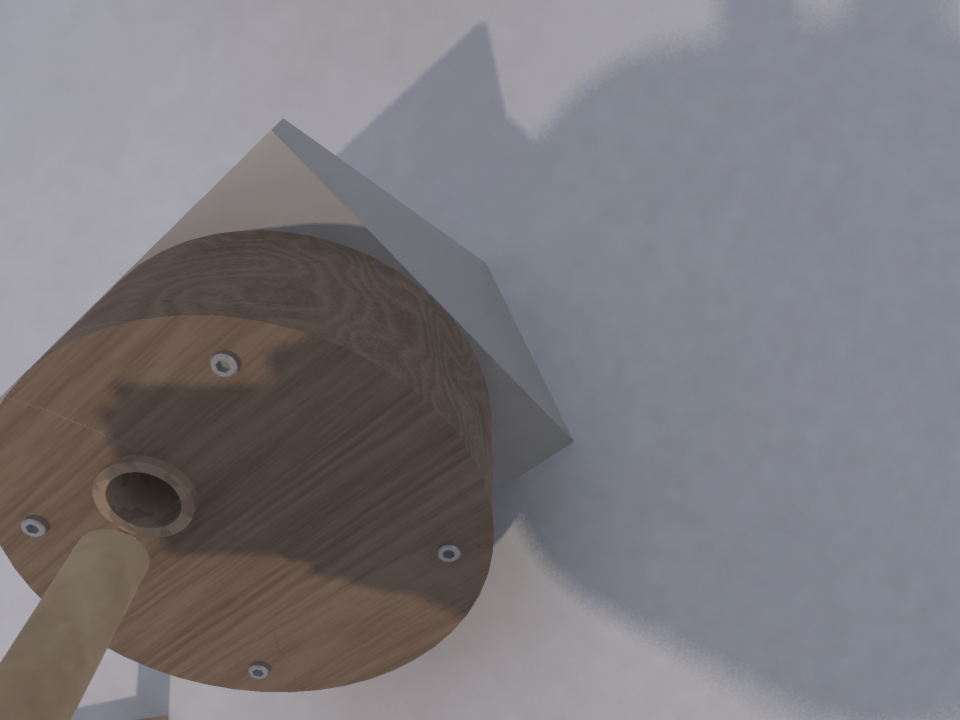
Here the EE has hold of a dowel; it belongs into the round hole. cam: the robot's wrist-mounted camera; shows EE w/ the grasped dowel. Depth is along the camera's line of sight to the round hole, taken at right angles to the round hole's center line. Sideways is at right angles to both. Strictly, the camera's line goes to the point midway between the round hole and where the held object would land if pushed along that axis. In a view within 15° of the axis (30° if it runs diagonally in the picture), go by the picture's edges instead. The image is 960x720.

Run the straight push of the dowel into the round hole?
Yes. It's lined up and straight, so slide it straight in.
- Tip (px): [117, 548]
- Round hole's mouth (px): [143, 500]
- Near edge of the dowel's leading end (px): [126, 532]
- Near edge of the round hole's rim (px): [157, 477]
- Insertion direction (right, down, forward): [0.00, -0.51, 0.86]
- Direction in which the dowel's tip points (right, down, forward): [-0.01, -0.51, 0.86]
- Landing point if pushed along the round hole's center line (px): [145, 501]
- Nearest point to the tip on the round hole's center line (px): [116, 548]
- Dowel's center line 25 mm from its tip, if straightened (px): [30, 698]
